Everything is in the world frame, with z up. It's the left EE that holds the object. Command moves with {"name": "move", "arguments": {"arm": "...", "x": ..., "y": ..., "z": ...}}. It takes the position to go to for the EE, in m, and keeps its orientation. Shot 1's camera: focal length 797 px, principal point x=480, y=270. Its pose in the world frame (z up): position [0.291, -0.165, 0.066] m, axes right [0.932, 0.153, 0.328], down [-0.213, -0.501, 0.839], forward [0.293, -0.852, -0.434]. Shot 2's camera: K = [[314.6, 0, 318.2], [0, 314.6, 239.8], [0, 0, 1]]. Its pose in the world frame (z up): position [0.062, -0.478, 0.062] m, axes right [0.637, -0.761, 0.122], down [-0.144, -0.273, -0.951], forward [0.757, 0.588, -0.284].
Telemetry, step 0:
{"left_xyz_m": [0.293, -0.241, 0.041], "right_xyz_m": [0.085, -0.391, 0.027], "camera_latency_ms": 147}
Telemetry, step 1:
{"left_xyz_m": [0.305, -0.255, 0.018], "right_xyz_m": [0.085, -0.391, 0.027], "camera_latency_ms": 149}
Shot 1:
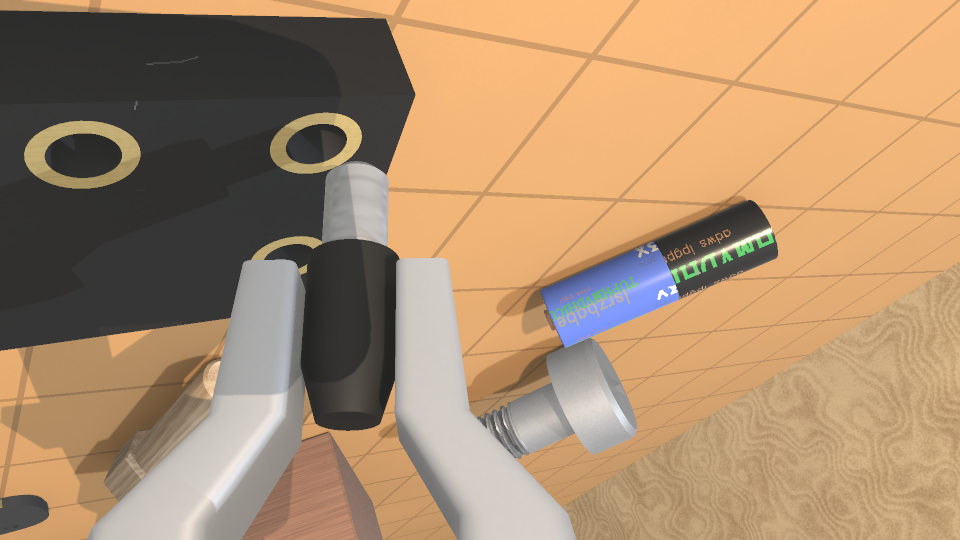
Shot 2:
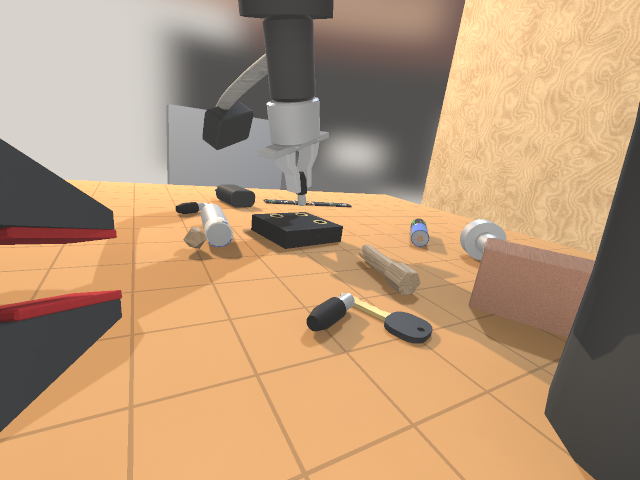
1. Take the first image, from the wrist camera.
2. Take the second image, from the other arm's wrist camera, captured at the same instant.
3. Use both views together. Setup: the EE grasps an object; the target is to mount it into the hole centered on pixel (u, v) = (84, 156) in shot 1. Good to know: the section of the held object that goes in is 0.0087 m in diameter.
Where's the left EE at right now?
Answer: [0.305, -0.255, 0.018]
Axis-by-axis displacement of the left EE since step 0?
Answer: [0.012, -0.014, -0.023]
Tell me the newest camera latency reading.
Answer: 149 ms
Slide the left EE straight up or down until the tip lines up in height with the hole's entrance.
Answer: {"name": "move", "arguments": {"arm": "left", "x": 0.305, "y": -0.255, "z": 0.009}}
